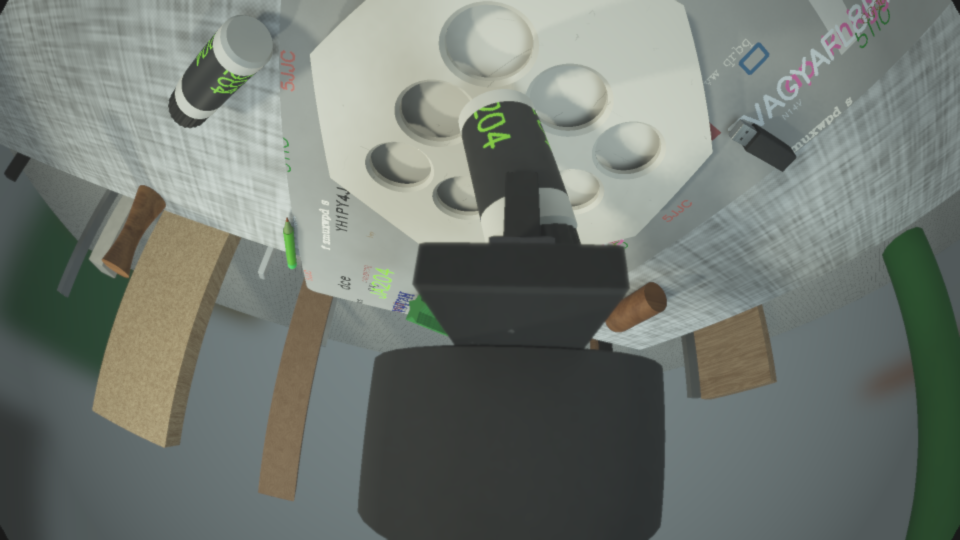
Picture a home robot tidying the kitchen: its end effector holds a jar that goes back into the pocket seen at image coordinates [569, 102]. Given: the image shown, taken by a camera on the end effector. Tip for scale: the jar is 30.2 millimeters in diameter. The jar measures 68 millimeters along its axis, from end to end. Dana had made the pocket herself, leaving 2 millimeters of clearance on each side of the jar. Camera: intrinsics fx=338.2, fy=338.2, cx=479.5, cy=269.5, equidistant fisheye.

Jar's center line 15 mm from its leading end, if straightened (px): [493, 136]
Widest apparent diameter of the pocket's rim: 79 px
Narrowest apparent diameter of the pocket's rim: 65 px
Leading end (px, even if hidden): [495, 113]
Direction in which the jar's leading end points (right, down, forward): [-0.20, -0.94, 0.29]

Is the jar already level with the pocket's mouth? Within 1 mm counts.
No
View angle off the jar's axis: 48°
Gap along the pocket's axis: 12.4 mm
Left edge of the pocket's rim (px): [529, 103]

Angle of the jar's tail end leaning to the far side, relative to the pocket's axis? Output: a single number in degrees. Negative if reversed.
14

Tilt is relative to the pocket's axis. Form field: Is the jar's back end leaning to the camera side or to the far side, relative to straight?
The back end leans 14° to the far side.
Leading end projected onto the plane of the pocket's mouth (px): [497, 97]
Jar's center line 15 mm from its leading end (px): [504, 141]
